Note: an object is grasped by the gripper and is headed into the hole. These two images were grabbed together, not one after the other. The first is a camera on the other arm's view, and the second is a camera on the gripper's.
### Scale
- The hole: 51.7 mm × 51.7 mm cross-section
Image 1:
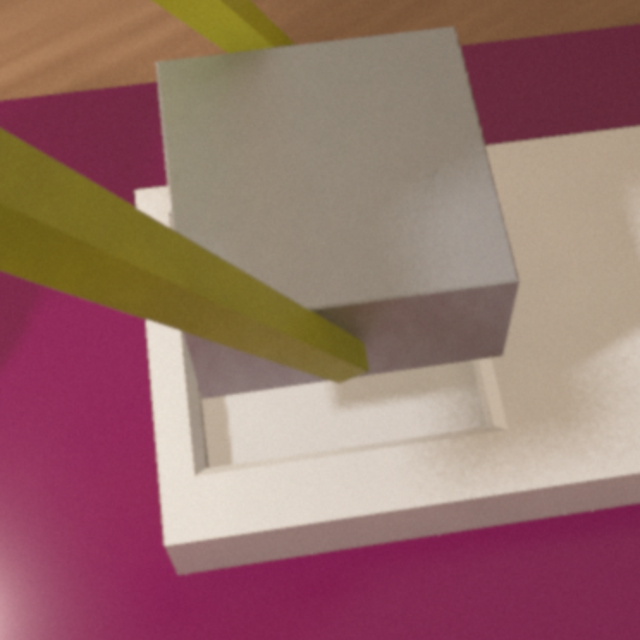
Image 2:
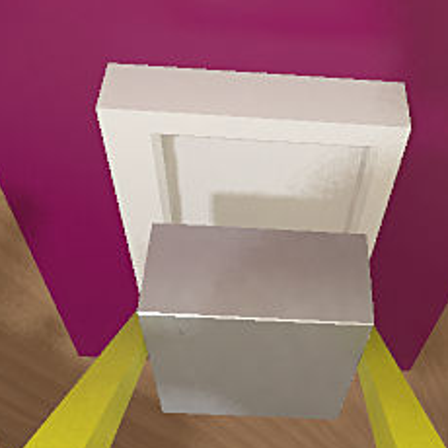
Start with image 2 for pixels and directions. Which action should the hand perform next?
It's lined up and straight, so slide it straight in.

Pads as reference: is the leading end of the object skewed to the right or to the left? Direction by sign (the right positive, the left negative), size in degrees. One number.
-1

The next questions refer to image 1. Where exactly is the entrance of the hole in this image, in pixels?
(330, 315)

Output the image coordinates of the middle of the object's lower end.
(332, 250)

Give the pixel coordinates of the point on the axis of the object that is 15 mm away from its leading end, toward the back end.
(330, 201)

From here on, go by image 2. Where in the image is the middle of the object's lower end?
(256, 291)

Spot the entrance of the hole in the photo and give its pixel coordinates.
(261, 221)

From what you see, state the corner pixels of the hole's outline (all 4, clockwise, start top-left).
(159, 140), (370, 153), (337, 281), (177, 273)

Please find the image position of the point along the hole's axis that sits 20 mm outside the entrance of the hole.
(259, 277)

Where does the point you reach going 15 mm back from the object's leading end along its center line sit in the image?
(254, 340)

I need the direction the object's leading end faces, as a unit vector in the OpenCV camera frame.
[0.02, -0.86, 0.51]

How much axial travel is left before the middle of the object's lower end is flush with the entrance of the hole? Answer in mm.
24 mm

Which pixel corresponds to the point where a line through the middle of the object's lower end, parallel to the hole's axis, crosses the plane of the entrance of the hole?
(259, 223)

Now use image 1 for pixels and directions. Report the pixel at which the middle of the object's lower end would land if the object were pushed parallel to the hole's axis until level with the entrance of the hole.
(335, 317)

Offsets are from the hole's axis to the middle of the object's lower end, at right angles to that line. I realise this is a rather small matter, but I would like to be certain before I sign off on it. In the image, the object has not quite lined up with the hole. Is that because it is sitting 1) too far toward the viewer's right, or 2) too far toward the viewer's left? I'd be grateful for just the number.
1

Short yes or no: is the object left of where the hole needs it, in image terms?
No
